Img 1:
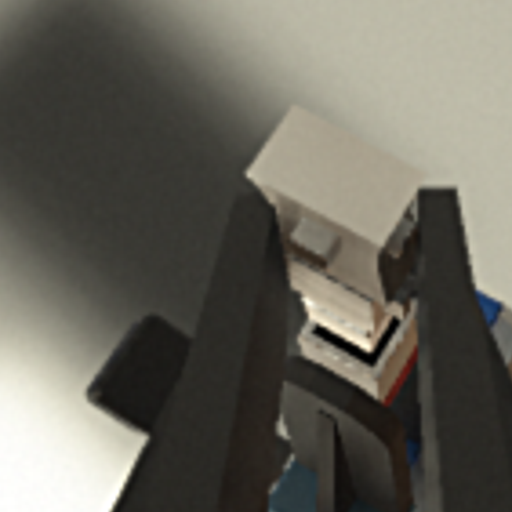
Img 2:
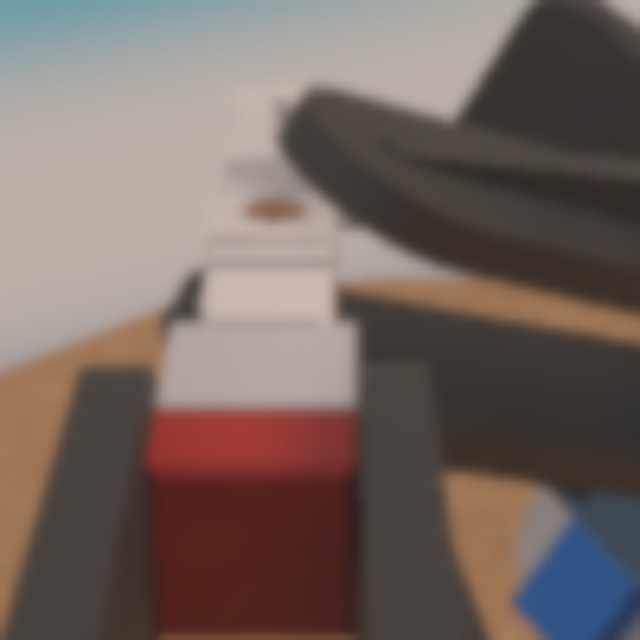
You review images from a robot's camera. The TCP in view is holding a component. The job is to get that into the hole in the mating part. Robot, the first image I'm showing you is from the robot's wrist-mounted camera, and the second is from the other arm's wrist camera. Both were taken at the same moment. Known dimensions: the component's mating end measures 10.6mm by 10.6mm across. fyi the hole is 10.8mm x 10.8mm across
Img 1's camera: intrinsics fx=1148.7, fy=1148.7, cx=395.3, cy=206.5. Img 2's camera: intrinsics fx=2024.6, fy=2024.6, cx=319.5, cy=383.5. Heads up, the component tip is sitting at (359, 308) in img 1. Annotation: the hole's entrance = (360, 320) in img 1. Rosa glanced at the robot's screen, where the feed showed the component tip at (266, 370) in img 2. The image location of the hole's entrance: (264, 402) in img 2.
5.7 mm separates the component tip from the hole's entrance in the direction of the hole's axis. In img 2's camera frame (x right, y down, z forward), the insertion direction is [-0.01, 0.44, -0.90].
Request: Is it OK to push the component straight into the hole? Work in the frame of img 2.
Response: Yes. It's lined up and straight, so slide it straight in.
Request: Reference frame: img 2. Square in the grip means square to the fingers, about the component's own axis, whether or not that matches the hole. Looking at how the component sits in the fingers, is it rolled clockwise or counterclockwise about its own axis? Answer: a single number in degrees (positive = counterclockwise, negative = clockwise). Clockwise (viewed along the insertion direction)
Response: -31.4
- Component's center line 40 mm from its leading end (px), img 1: (341, 202)
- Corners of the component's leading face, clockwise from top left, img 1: (348, 269), (400, 297), (369, 348), (317, 319)
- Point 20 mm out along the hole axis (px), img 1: (353, 275)
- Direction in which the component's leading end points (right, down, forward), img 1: [0.02, 0.39, 0.92]
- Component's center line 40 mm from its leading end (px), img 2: (282, 197)
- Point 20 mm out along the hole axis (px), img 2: (272, 300)
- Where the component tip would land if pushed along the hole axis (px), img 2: (264, 402)
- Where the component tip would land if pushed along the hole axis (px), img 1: (360, 320)
